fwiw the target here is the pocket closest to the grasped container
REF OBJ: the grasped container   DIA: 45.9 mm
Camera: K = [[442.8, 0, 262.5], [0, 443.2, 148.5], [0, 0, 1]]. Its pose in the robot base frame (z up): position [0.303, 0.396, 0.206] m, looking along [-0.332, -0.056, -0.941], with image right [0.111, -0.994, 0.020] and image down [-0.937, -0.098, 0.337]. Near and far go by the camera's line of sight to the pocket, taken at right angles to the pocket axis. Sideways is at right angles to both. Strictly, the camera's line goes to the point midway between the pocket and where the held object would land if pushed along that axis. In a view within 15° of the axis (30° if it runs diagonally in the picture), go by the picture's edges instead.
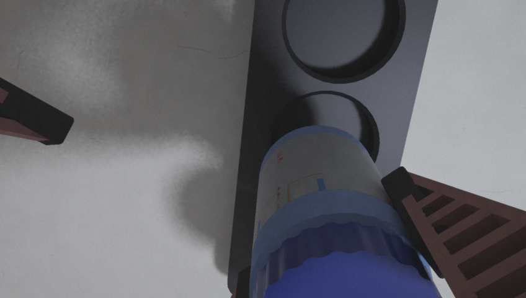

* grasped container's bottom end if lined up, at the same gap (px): (332, 167)
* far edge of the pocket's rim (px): (339, 190)
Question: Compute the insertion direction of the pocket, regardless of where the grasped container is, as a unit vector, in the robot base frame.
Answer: [0.00, 0.00, -1.00]
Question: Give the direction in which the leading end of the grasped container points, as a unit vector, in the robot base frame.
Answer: [0.01, -0.05, -1.00]
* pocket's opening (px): (323, 146)
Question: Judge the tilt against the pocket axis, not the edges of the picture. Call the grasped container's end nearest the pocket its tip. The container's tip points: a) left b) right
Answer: b
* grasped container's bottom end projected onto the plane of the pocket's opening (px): (308, 156)
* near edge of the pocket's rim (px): (305, 99)
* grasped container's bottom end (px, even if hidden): (316, 178)
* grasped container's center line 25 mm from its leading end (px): (322, 207)
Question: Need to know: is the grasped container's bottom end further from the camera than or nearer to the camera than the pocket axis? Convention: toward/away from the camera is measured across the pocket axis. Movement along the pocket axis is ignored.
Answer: further
